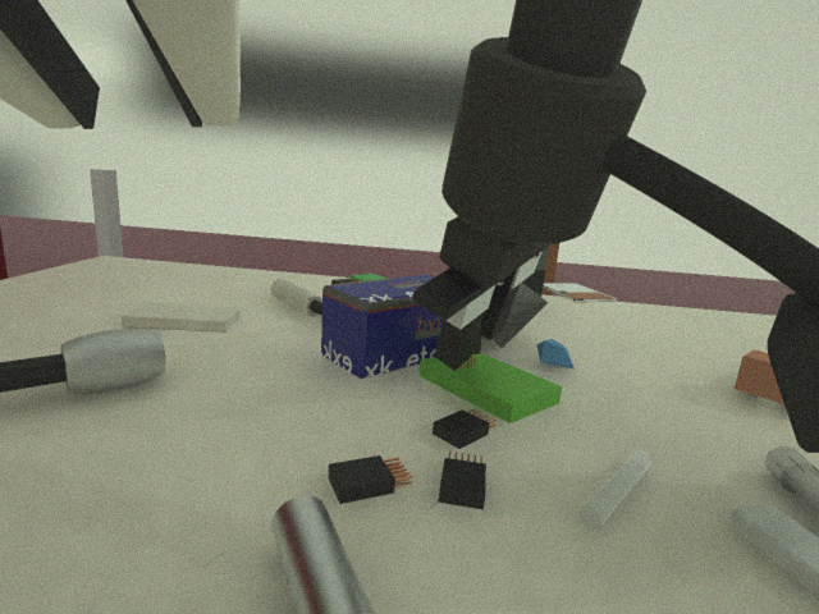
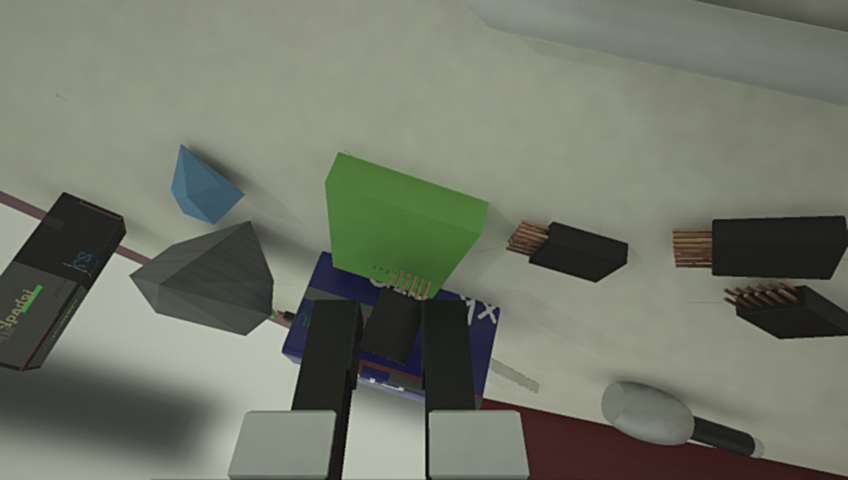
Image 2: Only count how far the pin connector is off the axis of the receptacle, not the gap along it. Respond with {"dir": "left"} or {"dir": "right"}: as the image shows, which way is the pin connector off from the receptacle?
{"dir": "right"}
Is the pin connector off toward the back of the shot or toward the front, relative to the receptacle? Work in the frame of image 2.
Toward the front
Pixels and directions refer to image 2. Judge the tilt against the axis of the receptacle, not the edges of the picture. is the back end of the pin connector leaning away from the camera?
yes
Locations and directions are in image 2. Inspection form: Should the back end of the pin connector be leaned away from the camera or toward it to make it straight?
The back end should be leaned 6° toward the camera.
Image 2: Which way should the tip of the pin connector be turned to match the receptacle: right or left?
Left
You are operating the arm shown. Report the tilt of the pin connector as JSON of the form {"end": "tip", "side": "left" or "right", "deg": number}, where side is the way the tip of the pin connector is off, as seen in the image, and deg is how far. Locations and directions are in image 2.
{"end": "tip", "side": "right", "deg": 4}
